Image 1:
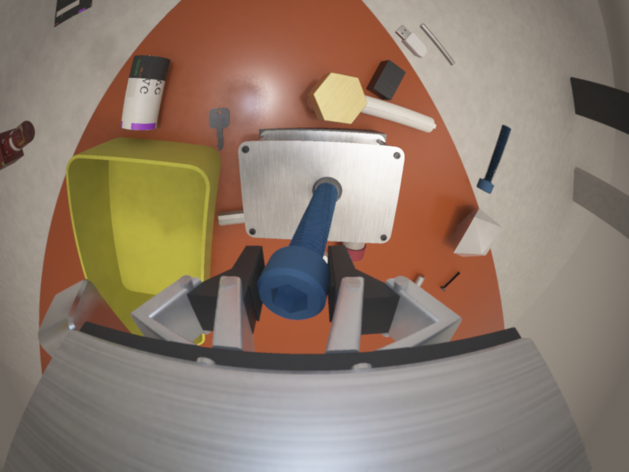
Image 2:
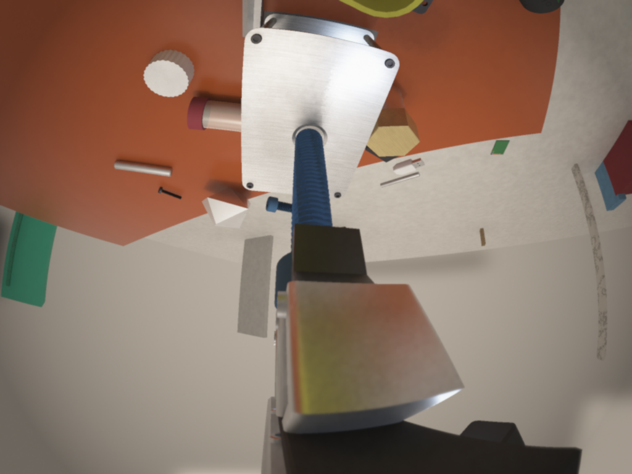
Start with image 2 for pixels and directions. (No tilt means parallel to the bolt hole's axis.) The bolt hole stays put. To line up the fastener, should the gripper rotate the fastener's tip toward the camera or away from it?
Rotate the tip 7° toward the camera.
